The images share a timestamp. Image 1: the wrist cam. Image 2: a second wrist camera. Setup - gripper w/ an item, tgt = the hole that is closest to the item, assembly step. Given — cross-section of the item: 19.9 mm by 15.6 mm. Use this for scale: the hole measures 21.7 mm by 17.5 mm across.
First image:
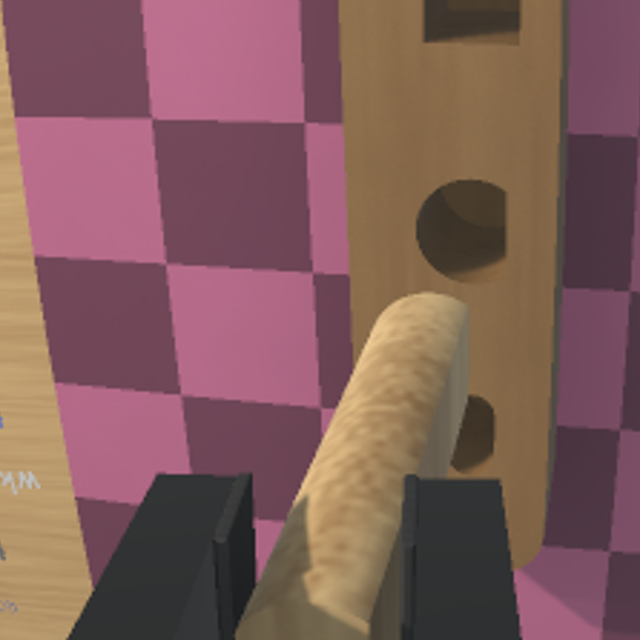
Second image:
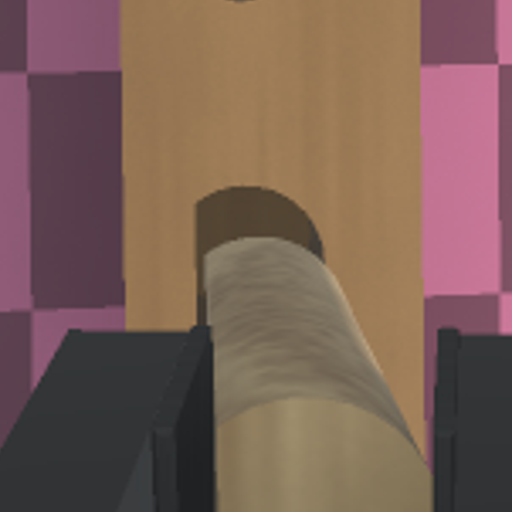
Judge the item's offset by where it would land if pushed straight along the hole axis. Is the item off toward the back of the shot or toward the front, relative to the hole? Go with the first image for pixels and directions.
Toward the back
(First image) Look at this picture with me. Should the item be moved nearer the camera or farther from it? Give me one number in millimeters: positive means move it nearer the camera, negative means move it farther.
+0.9 mm
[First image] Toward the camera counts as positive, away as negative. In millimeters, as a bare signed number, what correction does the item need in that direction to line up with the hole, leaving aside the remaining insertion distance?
0.9
